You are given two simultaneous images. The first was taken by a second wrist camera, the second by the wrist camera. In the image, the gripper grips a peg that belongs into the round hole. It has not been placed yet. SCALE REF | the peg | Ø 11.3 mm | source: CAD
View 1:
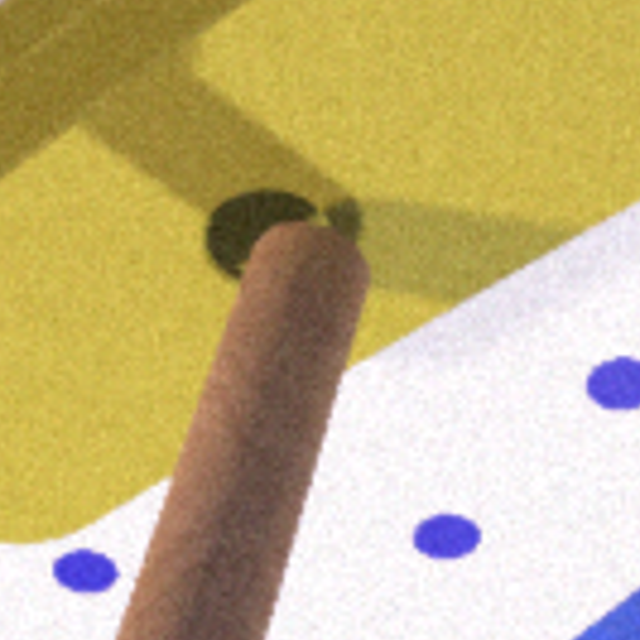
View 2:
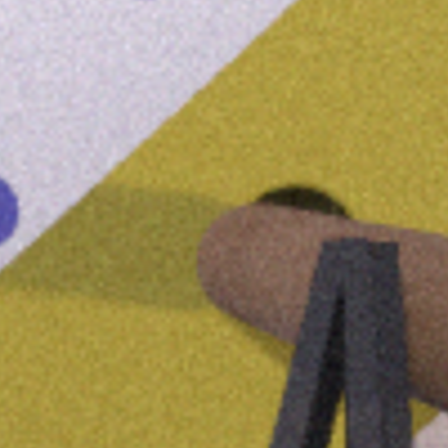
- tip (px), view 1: (310, 270)
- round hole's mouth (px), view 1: (269, 242)
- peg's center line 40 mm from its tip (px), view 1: (209, 580)
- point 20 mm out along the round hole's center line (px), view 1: (263, 383)
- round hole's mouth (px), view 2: (295, 247)
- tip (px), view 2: (256, 262)
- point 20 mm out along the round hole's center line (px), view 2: (306, 264)
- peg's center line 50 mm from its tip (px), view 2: (413, 311)
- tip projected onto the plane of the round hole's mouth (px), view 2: (254, 257)
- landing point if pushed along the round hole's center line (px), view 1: (311, 236)

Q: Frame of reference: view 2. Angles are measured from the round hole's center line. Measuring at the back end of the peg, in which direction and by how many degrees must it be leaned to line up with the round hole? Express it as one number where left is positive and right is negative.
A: +11°

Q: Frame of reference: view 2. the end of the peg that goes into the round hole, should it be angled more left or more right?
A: right

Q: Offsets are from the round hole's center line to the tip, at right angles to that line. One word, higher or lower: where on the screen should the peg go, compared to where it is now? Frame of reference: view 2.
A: higher
